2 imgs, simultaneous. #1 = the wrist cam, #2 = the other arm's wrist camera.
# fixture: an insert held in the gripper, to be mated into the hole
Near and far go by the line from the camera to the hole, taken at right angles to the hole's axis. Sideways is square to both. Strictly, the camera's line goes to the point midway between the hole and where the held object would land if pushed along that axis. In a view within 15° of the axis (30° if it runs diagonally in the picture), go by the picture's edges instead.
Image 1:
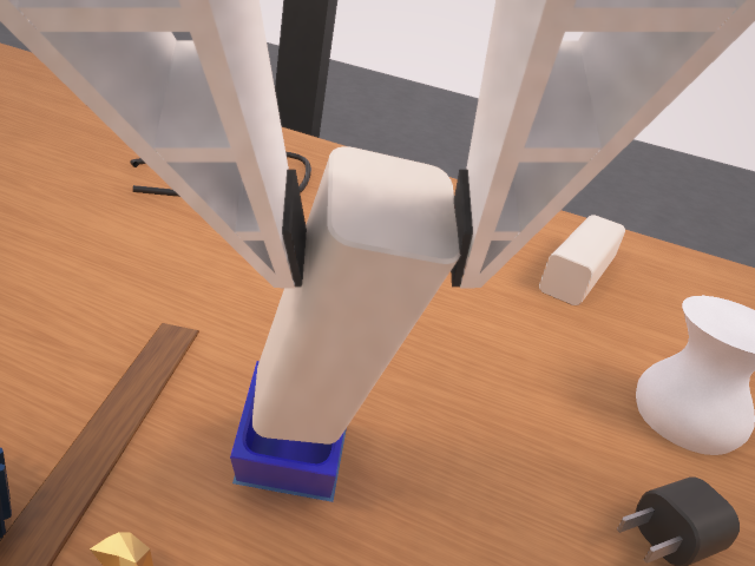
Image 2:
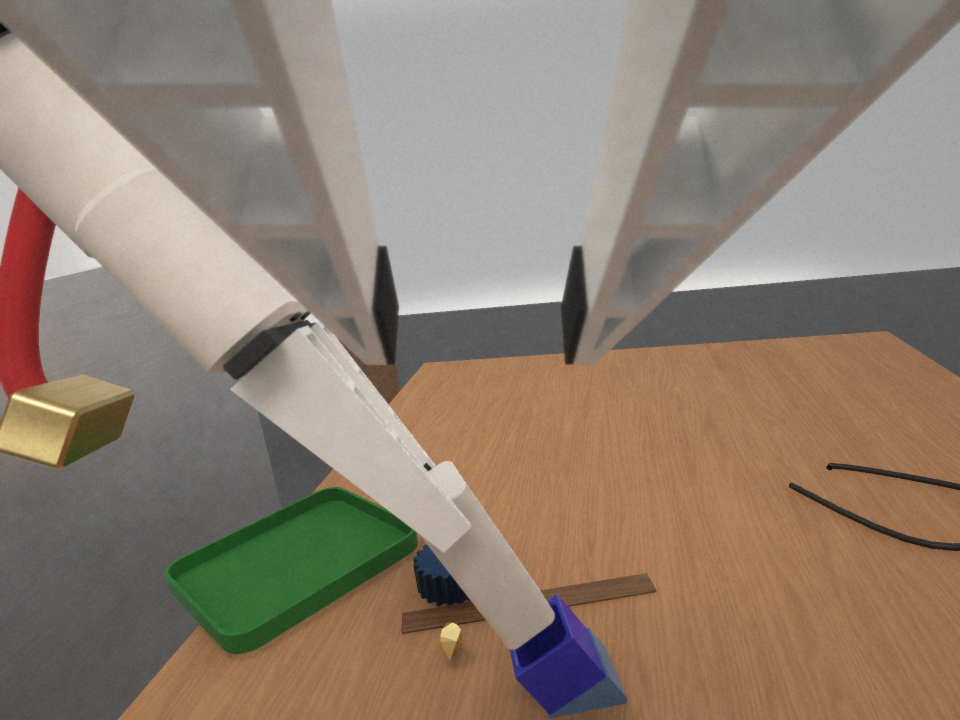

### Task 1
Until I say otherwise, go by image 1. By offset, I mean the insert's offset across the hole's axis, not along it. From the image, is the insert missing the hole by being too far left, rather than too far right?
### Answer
No
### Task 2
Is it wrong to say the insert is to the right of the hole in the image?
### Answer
No
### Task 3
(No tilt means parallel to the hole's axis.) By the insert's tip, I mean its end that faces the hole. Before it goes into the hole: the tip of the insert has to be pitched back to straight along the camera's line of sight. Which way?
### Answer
Away from the lens
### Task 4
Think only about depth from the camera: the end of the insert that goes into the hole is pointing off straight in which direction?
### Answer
Toward the camera
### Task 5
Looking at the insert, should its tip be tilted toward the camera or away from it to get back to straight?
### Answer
away
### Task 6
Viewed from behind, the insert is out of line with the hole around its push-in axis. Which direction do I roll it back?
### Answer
Clockwise
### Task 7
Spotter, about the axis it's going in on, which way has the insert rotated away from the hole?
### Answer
Counterclockwise
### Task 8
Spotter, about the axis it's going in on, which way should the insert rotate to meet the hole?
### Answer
Clockwise
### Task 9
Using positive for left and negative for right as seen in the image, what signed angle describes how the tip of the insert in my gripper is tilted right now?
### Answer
11.2°
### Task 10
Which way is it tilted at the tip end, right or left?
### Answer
left
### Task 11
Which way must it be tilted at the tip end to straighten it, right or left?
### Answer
right
